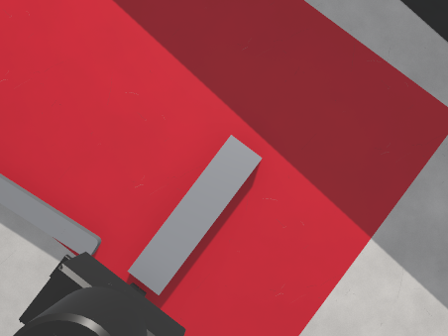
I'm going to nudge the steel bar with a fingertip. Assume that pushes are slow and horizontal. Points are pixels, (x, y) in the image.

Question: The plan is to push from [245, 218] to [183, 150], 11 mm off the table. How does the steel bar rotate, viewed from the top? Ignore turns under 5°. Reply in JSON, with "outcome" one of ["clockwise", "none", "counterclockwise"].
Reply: {"outcome": "counterclockwise"}
